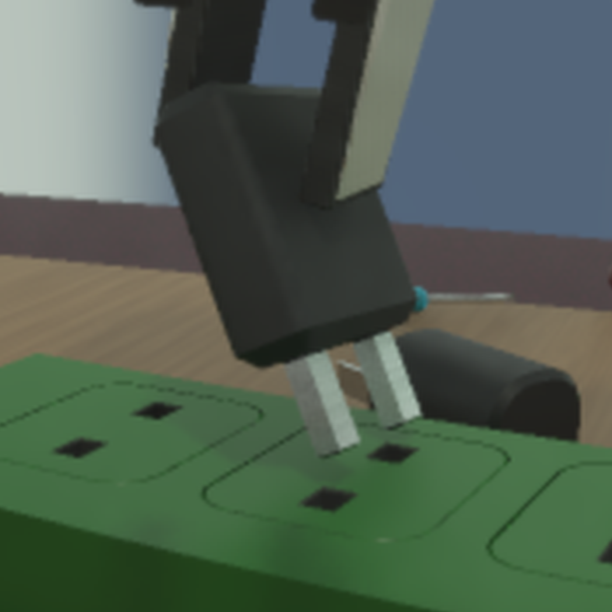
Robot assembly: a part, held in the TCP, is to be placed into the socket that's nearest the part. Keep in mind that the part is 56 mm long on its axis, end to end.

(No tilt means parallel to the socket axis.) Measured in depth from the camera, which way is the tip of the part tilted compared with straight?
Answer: Toward the camera
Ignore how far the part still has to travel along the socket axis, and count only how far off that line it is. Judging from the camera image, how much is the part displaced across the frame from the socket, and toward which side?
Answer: 1.6 mm toward the right
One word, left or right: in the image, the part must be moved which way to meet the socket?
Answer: left
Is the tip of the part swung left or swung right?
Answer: It's swung right.
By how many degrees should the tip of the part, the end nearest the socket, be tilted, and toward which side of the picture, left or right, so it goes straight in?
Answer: 22° to the left
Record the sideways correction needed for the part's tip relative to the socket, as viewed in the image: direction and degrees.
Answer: Left, 22°
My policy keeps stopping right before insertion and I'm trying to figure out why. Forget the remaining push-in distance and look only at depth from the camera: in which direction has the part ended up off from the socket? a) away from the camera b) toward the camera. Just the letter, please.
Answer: a
